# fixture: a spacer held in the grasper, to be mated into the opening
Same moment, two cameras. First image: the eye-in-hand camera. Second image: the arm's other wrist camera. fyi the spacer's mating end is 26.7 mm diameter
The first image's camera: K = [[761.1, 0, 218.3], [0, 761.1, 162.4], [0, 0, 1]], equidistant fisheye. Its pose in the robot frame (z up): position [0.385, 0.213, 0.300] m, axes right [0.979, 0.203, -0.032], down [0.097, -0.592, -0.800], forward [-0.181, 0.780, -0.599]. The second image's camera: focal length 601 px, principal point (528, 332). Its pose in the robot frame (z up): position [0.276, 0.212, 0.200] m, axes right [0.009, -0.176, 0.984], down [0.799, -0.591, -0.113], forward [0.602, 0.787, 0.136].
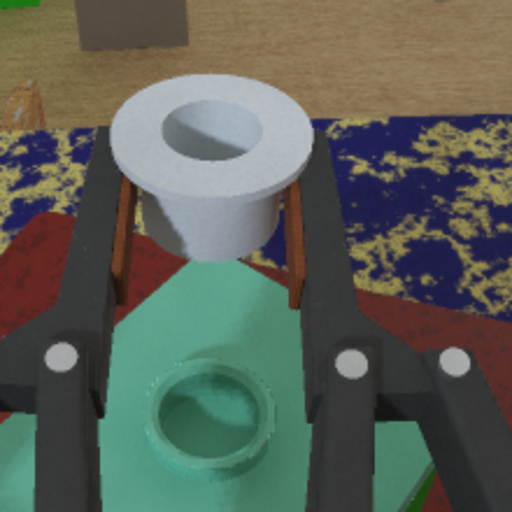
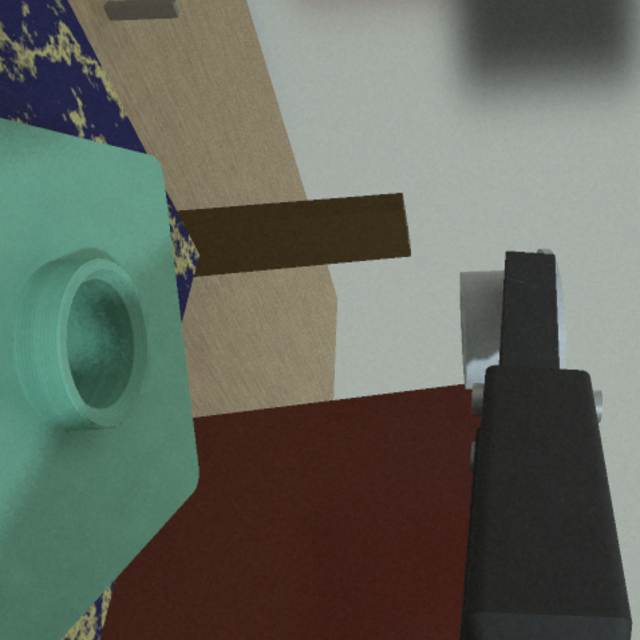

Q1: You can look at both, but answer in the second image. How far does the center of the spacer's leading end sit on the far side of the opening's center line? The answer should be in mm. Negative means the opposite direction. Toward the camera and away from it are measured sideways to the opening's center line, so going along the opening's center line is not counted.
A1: -1.6

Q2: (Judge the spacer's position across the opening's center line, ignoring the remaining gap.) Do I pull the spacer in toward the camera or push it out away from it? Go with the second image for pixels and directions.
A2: Push it out away from the camera, 1.6 mm.

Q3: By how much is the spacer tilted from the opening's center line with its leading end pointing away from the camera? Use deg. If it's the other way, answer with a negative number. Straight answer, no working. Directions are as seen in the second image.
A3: 0
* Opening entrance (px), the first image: (209, 410)
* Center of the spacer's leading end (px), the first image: (210, 211)
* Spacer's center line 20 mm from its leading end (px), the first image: (211, 129)
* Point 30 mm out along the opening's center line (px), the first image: (211, 343)
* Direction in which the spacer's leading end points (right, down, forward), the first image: [-0.02, 0.77, 0.64]
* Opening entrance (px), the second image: (111, 343)
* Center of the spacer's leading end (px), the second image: (462, 330)
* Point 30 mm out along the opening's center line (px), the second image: (260, 337)
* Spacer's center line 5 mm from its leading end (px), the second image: (484, 329)
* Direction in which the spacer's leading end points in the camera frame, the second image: [-0.99, 0.04, -0.14]
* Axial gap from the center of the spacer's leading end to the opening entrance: 74.1 mm
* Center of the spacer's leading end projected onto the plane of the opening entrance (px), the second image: (107, 345)
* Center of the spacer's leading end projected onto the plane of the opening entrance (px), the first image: (205, 414)
